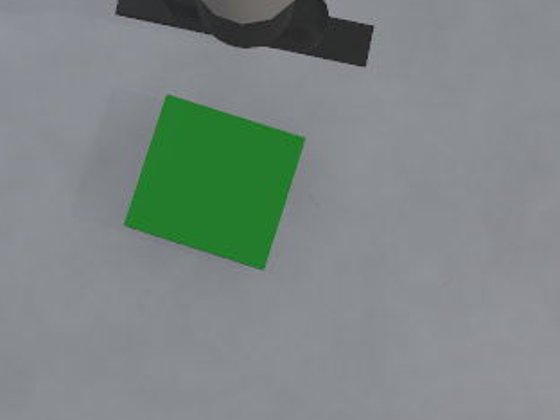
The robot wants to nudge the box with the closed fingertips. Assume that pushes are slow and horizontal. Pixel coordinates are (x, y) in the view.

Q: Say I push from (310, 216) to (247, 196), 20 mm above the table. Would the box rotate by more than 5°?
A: No
